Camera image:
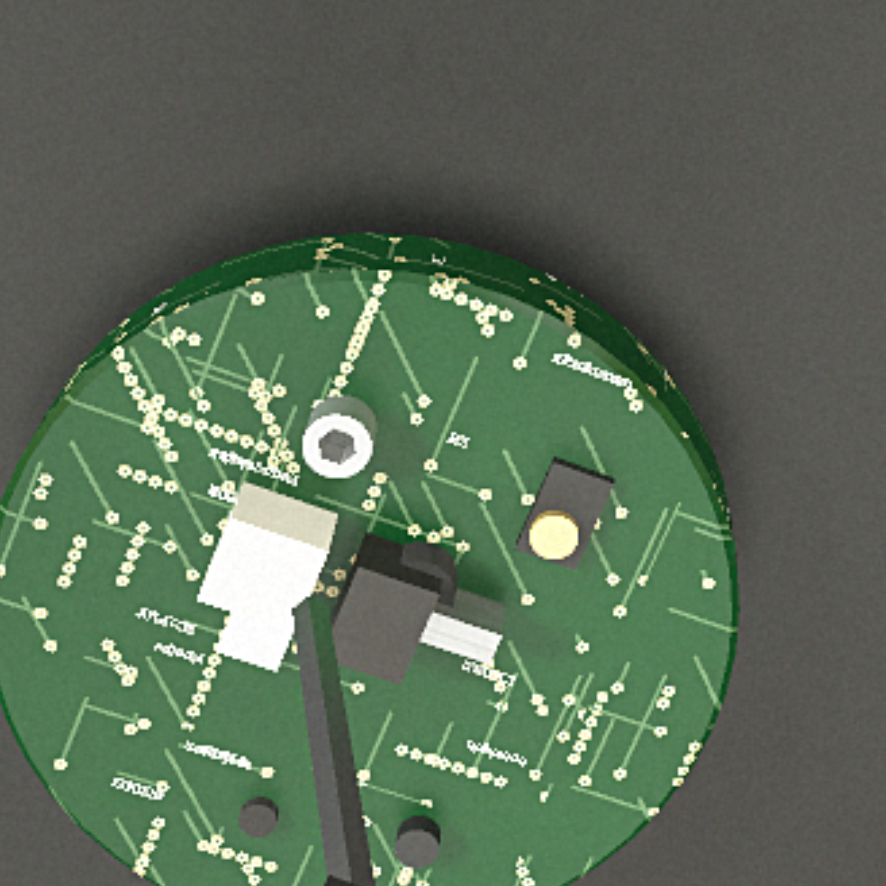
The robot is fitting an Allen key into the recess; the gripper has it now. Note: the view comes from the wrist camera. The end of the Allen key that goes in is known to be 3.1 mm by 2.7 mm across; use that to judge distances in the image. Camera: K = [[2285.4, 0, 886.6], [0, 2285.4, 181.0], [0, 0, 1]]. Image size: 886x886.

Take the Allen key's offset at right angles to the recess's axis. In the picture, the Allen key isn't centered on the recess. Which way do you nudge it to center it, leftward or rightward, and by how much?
Leftward, 1.5 mm
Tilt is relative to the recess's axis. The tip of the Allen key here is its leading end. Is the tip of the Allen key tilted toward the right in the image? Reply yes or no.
no
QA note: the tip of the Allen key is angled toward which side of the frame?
Left
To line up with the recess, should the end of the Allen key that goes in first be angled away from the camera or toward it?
toward
